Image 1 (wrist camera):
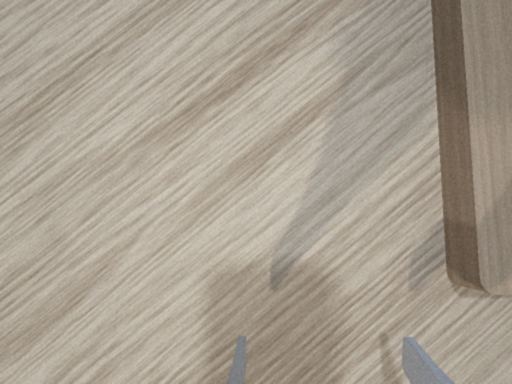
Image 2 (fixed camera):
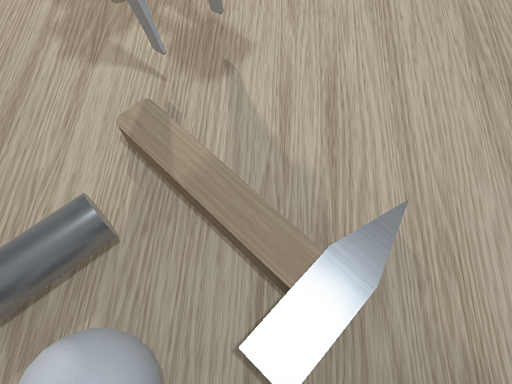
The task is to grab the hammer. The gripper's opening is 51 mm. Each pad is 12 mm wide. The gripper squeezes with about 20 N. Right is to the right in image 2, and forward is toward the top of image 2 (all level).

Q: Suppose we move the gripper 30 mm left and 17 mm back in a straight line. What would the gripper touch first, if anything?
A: Nothing
